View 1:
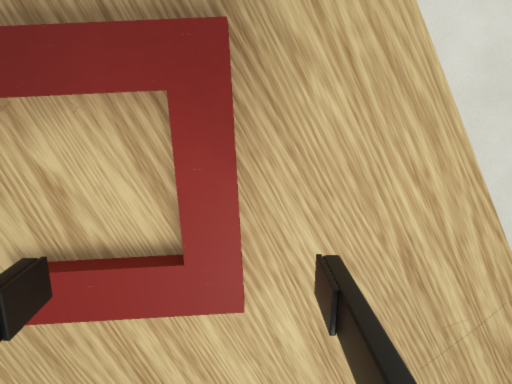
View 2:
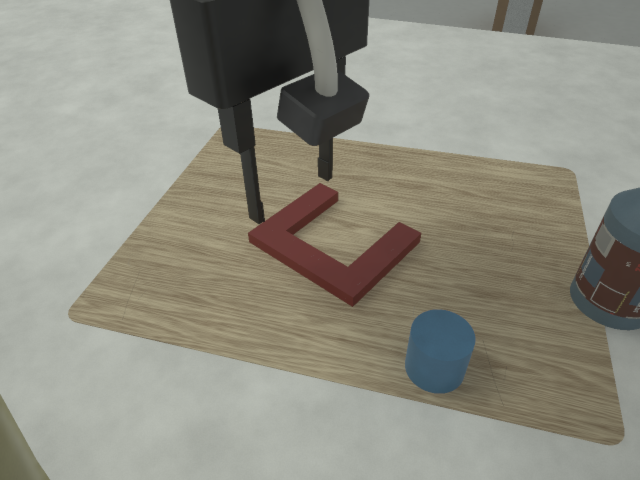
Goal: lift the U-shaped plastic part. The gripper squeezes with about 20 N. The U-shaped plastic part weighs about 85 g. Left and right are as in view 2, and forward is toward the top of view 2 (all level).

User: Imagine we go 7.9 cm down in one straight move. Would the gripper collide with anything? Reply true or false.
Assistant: true
